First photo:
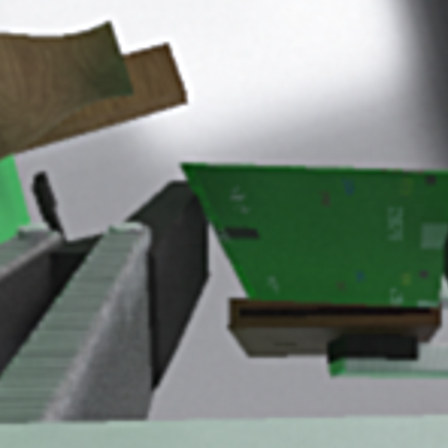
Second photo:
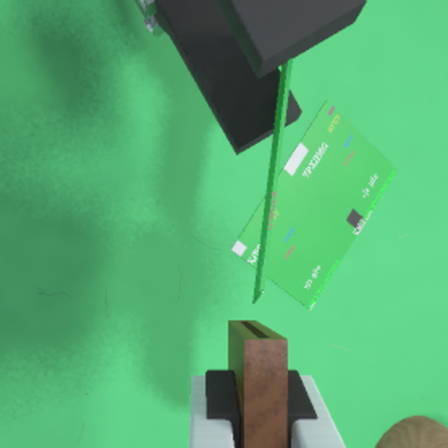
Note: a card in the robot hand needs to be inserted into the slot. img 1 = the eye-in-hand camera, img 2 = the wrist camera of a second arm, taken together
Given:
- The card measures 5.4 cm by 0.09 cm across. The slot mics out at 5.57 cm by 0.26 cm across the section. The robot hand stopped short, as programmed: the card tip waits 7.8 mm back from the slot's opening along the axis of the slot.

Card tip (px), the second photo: [257, 298]
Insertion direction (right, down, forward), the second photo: [0.00, 1.00, 0.07]
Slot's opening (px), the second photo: [251, 327]
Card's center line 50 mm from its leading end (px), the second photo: [280, 108]

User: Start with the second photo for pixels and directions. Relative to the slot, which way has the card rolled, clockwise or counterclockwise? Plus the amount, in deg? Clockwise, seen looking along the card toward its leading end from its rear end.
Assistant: Clockwise, 4 degrees
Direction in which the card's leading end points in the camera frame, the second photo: [-0.12, 0.99, -0.01]
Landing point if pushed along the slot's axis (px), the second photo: [256, 328]

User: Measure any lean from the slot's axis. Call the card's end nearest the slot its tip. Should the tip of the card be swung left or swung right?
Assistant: It should be swung right.
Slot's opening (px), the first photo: [335, 311]
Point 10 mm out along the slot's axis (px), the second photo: [251, 289]
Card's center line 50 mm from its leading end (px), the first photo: [330, 236]

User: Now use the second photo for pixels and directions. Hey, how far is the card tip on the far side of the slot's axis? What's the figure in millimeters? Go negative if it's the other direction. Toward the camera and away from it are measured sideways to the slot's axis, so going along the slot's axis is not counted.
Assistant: -2.0
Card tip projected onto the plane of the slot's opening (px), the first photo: [342, 307]
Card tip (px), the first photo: [343, 302]

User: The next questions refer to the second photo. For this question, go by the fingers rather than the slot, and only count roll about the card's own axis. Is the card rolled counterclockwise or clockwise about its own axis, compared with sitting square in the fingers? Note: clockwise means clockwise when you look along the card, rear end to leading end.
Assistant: Clockwise

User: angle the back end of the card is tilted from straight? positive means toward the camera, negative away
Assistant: -5°

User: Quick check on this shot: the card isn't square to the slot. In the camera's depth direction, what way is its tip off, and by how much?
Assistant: Toward the camera, 5°
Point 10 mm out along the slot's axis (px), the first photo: [335, 305]
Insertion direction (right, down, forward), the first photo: [-0.03, 0.37, 0.93]

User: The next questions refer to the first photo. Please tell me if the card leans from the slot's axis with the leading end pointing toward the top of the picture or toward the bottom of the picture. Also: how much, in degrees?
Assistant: Down, 7 degrees
